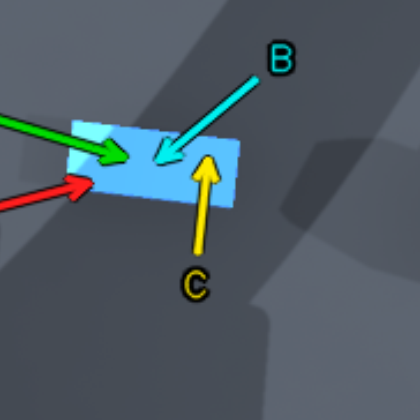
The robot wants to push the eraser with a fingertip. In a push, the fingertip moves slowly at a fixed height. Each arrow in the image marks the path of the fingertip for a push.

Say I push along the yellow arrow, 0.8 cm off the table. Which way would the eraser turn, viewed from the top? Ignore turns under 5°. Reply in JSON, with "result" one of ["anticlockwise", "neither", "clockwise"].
{"result": "anticlockwise"}
